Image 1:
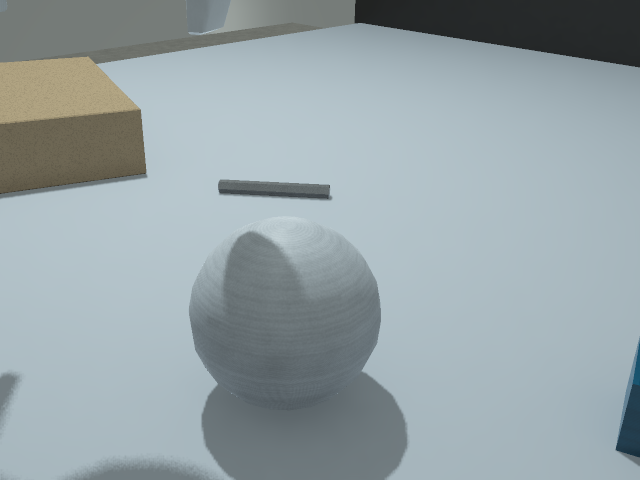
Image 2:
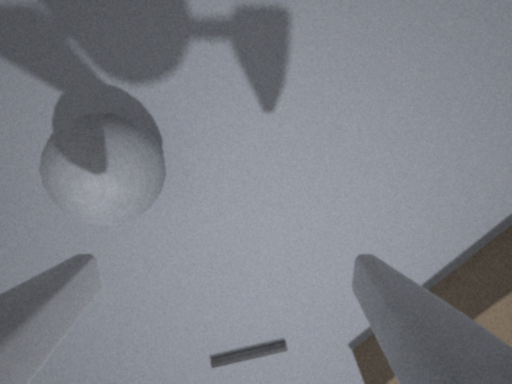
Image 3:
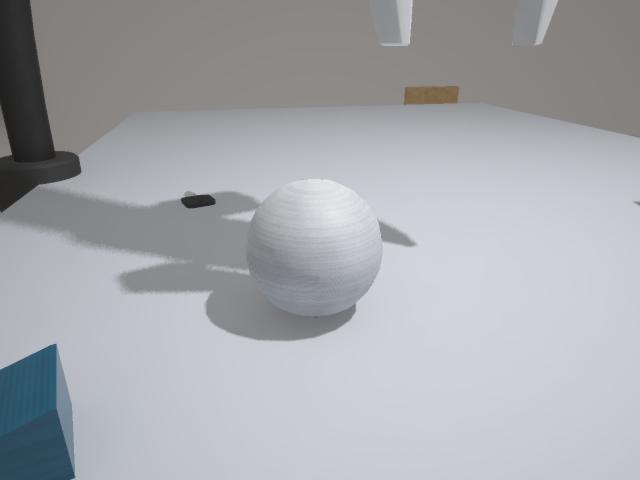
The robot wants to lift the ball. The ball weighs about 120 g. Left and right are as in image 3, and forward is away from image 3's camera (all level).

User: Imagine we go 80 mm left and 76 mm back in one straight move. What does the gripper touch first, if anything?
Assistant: Nothing
